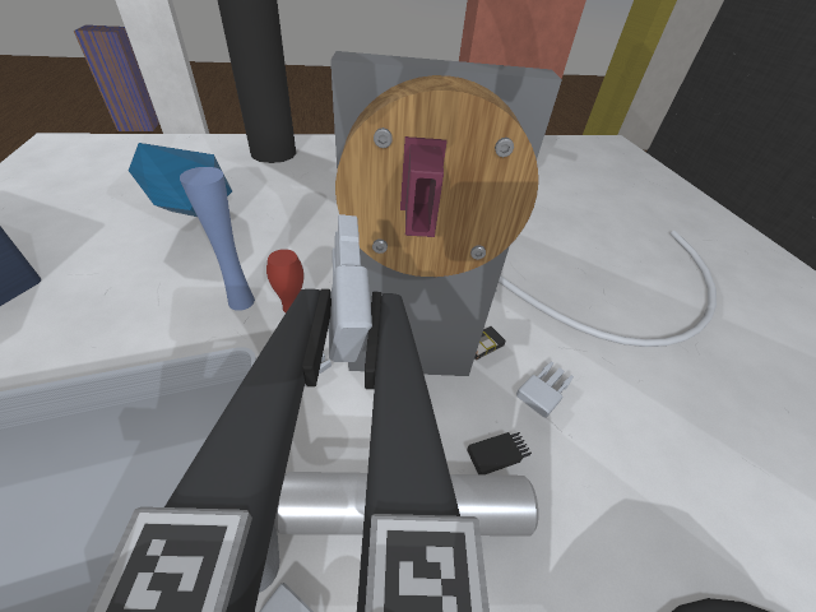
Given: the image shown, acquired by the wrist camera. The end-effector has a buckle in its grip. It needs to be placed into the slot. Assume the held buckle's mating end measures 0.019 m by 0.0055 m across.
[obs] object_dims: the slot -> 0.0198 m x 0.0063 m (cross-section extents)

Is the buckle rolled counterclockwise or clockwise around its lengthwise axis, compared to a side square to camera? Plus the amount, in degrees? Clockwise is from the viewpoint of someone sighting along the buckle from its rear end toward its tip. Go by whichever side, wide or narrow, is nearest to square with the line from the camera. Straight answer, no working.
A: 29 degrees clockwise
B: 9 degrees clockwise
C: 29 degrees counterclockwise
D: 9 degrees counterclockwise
B

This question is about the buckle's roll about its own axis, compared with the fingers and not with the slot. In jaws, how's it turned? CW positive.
+12°

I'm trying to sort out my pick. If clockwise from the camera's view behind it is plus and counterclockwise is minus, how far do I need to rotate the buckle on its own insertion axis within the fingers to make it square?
-12°

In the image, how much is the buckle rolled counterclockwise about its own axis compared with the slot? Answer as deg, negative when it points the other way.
-10

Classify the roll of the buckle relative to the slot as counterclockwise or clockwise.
Clockwise

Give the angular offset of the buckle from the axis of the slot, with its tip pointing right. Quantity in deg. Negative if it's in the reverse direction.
-9

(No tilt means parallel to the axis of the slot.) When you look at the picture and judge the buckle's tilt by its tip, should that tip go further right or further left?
The tip should go further right.

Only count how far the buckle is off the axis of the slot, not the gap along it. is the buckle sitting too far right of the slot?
no

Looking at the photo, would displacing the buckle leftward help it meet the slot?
No

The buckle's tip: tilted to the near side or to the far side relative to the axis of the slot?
Near side

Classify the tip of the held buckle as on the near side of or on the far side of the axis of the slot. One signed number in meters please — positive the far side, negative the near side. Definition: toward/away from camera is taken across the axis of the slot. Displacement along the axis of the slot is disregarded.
+0.005

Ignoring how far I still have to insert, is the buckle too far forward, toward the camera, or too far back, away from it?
It's too far back.

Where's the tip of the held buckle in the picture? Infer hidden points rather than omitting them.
(344, 234)

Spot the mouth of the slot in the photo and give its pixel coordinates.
(423, 206)

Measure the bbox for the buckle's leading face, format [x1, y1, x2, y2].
[332, 214, 357, 252]

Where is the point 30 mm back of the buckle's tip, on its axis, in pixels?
(348, 320)

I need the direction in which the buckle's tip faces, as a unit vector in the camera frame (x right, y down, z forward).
[-0.12, -0.86, 0.50]

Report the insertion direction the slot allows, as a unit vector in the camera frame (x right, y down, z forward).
[0.00, -0.70, 0.71]

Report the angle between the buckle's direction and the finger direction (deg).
17 degrees

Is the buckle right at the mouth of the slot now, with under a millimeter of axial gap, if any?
No

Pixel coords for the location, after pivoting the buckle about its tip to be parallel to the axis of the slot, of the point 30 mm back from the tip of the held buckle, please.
(329, 302)

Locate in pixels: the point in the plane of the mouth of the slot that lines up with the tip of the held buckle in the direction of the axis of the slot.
(349, 212)

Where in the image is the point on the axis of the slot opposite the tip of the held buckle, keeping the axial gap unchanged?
(424, 229)
